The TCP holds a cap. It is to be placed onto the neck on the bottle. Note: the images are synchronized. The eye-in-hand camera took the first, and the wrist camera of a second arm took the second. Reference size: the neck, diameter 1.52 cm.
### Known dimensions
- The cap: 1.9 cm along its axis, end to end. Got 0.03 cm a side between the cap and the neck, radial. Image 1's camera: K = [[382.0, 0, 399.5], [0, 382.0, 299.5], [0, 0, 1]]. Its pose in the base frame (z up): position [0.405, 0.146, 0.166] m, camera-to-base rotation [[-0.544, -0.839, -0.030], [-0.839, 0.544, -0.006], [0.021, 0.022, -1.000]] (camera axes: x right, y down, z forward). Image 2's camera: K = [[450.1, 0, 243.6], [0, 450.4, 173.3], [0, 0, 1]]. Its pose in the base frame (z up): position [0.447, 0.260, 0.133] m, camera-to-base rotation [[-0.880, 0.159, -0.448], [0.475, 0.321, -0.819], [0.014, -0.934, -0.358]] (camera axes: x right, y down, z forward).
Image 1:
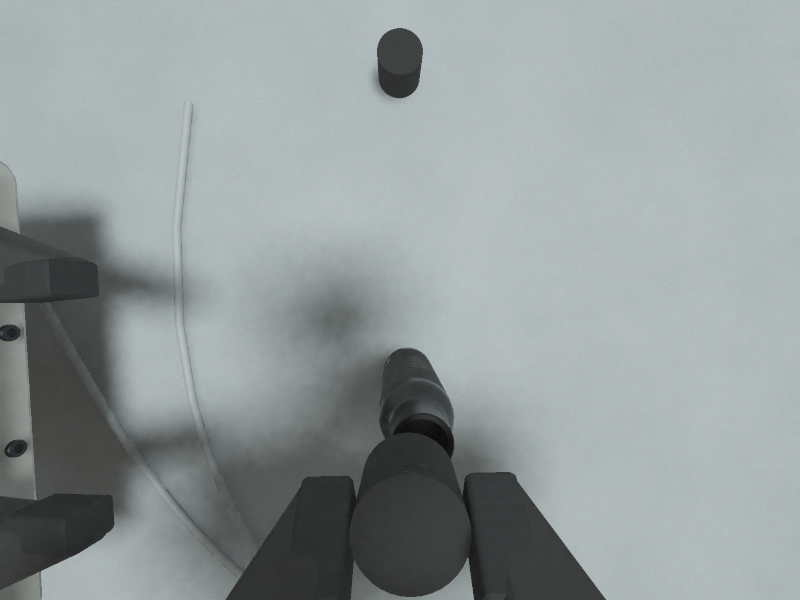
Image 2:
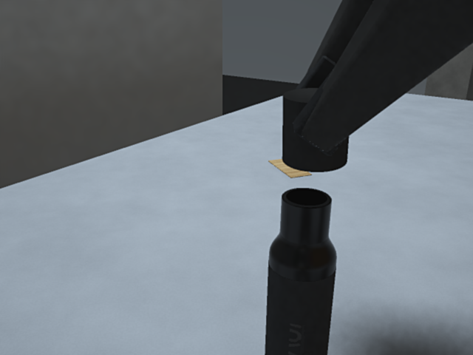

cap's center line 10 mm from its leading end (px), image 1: [409, 504]
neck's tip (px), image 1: [422, 445]
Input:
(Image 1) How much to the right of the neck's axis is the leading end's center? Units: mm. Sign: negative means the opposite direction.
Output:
-3.8
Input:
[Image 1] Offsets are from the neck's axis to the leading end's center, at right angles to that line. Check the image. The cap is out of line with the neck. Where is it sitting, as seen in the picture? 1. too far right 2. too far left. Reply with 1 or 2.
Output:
2
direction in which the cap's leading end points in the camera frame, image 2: [0.02, 0.92, 0.38]
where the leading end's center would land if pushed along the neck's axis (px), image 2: [311, 202]
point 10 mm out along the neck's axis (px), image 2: [308, 165]
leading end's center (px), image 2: [314, 160]
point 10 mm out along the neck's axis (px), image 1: [426, 465]
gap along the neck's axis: 13.0 mm
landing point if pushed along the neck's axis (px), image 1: [406, 450]
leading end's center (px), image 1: [408, 478]
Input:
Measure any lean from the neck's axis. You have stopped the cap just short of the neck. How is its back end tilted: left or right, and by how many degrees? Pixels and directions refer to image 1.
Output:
Left, 2°
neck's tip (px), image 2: [306, 197]
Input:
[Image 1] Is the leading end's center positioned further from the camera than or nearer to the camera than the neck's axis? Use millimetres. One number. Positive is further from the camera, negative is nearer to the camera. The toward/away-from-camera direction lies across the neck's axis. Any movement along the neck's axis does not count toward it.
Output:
0.6
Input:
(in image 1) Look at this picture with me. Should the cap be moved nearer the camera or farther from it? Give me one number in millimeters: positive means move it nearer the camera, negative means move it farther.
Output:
+0.6 mm
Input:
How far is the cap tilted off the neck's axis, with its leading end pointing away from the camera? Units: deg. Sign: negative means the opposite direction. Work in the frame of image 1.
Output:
2
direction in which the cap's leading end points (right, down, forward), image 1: [0.01, 0.01, 1.00]
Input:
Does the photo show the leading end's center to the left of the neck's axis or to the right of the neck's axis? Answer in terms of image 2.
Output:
right
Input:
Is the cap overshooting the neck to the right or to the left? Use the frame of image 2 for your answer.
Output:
right
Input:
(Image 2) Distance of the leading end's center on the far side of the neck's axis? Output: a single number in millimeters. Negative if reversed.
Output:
-3.6
